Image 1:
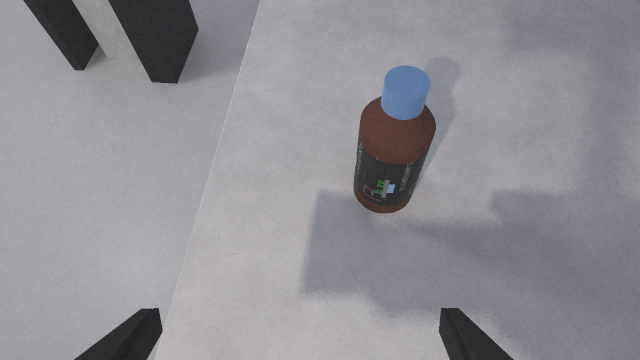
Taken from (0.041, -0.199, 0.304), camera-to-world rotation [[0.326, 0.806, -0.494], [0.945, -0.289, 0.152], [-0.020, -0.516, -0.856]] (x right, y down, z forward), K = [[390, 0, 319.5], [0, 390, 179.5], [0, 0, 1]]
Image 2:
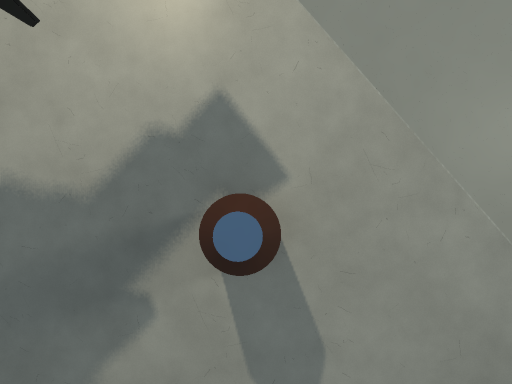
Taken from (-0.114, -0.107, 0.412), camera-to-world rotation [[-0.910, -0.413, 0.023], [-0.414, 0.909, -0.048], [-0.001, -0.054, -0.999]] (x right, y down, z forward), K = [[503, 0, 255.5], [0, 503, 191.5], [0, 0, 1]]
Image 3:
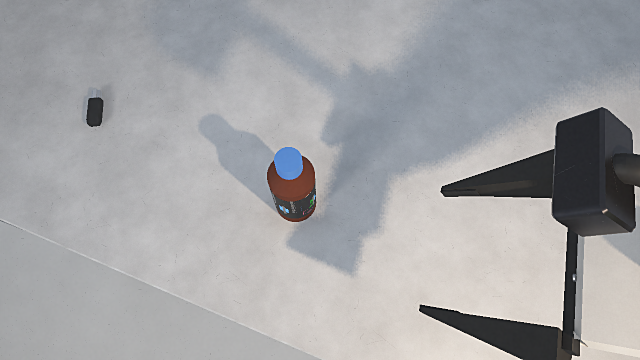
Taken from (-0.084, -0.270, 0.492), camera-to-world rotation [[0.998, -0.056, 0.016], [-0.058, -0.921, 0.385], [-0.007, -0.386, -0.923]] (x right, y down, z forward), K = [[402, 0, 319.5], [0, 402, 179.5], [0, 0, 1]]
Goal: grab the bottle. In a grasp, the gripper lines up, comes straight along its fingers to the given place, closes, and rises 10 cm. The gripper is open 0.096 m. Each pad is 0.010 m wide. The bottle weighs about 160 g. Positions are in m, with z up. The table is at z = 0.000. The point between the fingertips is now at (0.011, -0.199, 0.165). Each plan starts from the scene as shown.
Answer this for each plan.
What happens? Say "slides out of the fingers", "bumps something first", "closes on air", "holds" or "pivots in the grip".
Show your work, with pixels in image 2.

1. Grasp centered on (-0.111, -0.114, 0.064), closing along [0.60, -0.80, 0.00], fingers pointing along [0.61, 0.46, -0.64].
Open fingertips: (241, 141) and (271, 276)
Their height above the table: 0.064 m
Way in: clear.
The fingers overlap it by 0.019 m from their tips.
They meet a corner or a slope.
That's too steep for friction to hold.
Answer: slides out of the fingers

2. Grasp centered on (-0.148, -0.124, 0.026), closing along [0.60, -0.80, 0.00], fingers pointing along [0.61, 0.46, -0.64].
Open fingertips: (291, 156) and (319, 279)
Their height above the table: 0.026 m
Way in: clear.
Between the pads: nothing. They close 0.026 m short of it.
Answer: closes on air

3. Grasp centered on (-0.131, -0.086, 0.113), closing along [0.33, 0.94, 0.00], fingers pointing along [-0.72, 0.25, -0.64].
Open fingertips: (210, 322) and (322, 204)
Their height above the table: 0.113 m
Way in: clear.
The fingers overlap it by 0.031 m from their tips.
Width at the pads: 0.027 m
Once gripped, the pads press on it head-on.
Weight: about 160 g
Center of mass: (241, 232)
The pads can hold that.
Answer: holds

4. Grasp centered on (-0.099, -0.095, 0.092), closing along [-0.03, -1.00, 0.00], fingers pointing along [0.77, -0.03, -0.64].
Open fingertips: (192, 296) and (260, 160)
Their height above the table: 0.092 m
Way in: clear.
The fingers overlap it by 0.034 m from their tips.
Width at the pads: 0.051 m
Once gripped, the pads press on it about 10° from head-on.
Weight: about 160 g
Center of mass: (241, 232)
The pads can hold that.
Answer: holds

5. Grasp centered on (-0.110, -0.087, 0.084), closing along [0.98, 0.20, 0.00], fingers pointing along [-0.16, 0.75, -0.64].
Open fingertips: (165, 228) and (310, 260)
Their height above the table: 0.084 m
Way in: clear.
The fingers overlap it by 0.032 m from their tips.
Width at the pads: 0.052 m
Once gripped, the pads press on it head-on.
Weight: about 160 g
Center of mass: (241, 232)
The pads can hold that.
Answer: holds
